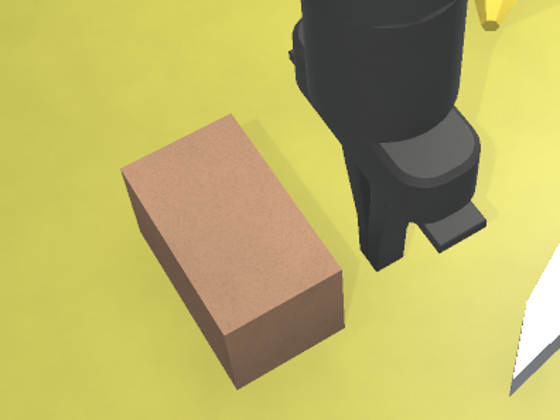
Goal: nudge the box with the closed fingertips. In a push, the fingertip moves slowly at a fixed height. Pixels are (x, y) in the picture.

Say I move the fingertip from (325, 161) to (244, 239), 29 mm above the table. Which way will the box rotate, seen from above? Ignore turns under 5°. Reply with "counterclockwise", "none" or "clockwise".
none
